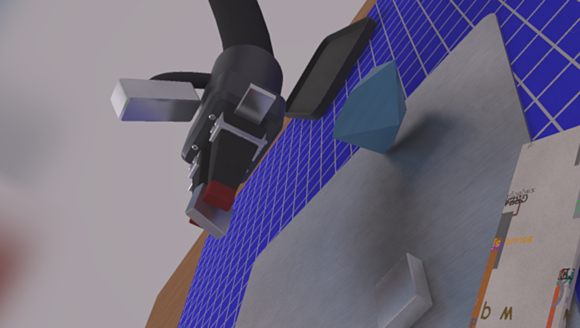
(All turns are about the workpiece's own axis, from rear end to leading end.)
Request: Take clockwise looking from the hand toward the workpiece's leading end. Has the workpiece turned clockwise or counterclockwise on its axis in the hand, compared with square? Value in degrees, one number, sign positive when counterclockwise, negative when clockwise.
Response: 18.1
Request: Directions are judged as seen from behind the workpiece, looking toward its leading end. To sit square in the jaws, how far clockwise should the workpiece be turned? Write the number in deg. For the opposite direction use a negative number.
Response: 18.1
